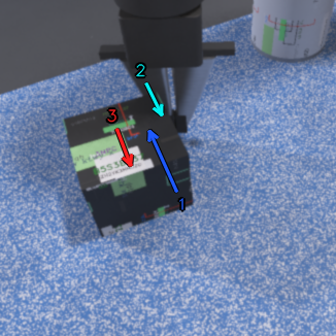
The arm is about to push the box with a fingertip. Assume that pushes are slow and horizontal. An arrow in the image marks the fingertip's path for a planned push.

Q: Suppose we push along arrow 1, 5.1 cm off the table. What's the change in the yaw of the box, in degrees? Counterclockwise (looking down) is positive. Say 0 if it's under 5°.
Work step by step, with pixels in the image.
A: The push goes from (176, 191) to (149, 131).
In the image, it goes mostly up.
The center of mass is at (130, 163). Projected to the push's height, it's at (124, 141).
The push's line passes right of the center of mass.
Pushing up, right of the center of mass, turns it counterclockwise.
Answer: 25
